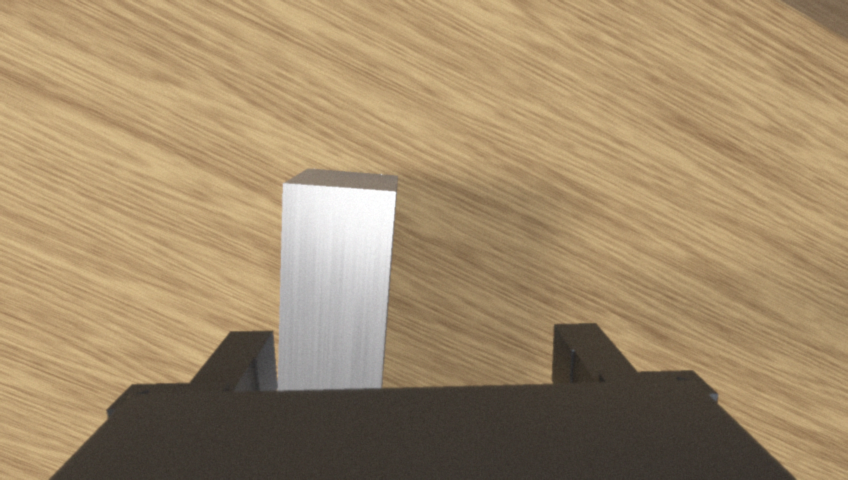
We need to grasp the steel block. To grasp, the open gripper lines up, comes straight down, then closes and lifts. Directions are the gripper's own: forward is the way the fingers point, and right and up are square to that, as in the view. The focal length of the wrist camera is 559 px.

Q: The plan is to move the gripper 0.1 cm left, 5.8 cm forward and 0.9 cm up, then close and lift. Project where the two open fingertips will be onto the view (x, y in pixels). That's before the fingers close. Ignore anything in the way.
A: (306, 270) and (513, 266)

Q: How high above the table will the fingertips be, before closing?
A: 2.2 cm

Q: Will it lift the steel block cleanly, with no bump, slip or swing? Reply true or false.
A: false

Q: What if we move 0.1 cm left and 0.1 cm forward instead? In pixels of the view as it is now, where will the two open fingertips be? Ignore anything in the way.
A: (273, 357) and (548, 350)

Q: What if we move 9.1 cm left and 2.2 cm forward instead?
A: (8, 336) and (257, 330)

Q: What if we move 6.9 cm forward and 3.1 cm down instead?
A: (319, 355) and (509, 350)

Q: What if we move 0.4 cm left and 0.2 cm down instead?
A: (263, 364) and (540, 357)

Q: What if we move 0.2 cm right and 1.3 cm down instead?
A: (286, 400) and (558, 393)

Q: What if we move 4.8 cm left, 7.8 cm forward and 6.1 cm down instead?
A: (219, 411) and (398, 406)

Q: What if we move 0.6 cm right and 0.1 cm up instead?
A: (297, 355) and (573, 348)

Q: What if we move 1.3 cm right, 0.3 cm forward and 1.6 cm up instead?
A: (319, 302) and (597, 296)
